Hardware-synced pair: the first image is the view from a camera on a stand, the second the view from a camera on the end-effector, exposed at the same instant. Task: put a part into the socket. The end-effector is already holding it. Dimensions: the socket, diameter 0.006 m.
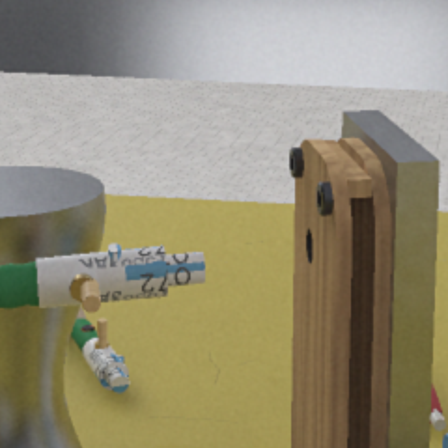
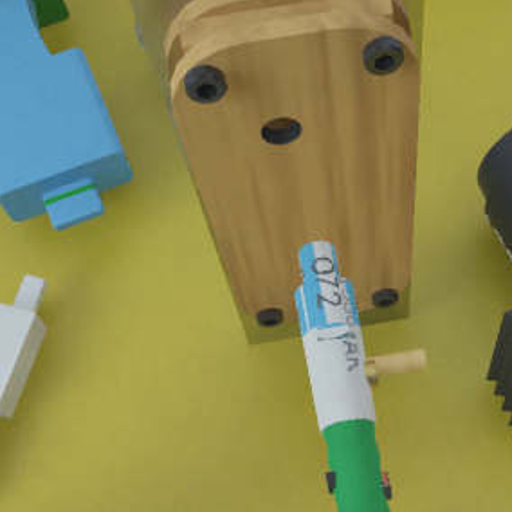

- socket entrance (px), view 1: (309, 246)
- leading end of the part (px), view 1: (203, 267)
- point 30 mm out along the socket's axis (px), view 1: (135, 255)
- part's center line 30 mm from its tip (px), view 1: (21, 285)
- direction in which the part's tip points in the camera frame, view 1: [0.97, -0.07, 0.23]
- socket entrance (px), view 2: (281, 131)
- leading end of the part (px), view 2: (316, 250)
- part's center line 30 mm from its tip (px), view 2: (351, 446)
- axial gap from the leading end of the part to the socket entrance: 18.8 mm
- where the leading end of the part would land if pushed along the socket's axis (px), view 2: (296, 138)
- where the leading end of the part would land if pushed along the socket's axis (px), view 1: (311, 261)
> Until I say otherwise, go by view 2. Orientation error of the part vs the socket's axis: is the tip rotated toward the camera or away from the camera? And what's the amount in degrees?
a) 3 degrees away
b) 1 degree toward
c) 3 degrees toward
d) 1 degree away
c
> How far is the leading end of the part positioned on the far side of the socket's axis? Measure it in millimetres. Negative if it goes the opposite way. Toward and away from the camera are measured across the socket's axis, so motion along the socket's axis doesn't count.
2.1
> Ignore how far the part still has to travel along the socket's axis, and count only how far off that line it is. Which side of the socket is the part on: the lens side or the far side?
the far side
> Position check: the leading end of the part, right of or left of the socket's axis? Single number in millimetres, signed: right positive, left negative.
2.0
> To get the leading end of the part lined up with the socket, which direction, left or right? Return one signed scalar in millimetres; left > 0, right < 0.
2.0
